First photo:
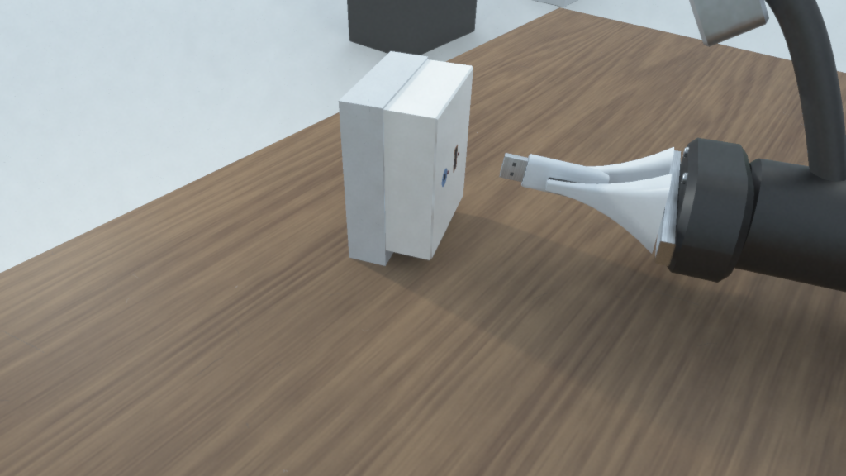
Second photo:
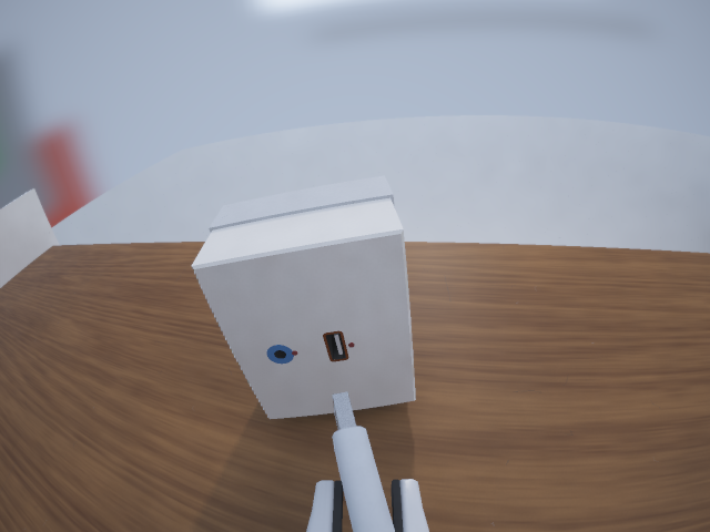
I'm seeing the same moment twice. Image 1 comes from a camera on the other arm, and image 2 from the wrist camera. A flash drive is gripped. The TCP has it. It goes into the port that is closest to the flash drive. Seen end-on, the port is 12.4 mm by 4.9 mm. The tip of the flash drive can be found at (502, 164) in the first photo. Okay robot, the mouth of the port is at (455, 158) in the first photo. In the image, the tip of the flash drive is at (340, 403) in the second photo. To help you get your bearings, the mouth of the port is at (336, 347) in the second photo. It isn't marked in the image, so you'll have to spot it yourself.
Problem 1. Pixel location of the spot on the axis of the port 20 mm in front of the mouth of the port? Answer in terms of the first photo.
(493, 165)
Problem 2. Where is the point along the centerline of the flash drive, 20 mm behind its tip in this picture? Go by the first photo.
(540, 173)
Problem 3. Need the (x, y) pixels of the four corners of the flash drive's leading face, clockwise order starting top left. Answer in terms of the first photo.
(505, 152), (504, 155), (499, 177), (499, 173)
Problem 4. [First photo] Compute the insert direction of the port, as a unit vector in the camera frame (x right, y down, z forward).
[-0.95, -0.21, 0.23]
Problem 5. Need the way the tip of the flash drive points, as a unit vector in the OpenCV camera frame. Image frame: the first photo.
[-0.97, -0.23, 0.05]
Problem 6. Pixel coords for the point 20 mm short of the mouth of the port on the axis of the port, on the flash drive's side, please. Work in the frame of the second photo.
(338, 393)
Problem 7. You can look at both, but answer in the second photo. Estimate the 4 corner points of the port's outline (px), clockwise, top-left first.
(325, 335), (340, 332), (346, 358), (332, 360)
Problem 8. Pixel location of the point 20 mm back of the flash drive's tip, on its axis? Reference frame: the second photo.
(355, 465)
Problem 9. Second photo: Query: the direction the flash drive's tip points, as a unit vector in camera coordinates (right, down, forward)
[-0.22, -0.61, 0.76]
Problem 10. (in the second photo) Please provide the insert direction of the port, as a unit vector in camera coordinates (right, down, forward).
[-0.07, -0.53, 0.84]
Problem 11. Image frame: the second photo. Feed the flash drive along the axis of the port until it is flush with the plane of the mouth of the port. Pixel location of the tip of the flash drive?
(338, 345)
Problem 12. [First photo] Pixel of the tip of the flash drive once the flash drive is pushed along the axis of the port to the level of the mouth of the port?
(455, 156)
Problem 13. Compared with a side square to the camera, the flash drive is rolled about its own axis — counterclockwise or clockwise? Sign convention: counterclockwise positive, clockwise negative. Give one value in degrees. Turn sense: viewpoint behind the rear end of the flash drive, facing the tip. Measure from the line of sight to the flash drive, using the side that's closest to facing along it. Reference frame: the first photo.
23
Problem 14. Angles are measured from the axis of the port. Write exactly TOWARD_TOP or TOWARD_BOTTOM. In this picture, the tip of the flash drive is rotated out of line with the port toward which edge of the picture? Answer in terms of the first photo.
TOWARD_TOP
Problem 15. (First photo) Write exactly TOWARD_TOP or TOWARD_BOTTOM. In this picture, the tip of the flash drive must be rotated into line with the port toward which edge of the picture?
TOWARD_BOTTOM
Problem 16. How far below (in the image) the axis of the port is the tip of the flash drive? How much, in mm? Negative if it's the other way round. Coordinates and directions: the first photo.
-1.1
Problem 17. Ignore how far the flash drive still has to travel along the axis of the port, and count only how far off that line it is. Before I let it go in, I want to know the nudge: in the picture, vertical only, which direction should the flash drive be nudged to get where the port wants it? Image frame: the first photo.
Down
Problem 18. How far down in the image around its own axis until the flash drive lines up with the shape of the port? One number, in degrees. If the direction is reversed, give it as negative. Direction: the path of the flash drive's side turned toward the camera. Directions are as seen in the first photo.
7
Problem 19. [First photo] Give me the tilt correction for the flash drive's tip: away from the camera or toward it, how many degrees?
Away from the camera, 10°
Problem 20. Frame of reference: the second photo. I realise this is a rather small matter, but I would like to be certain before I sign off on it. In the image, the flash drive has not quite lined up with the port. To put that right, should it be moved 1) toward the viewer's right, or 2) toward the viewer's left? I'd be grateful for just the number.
2
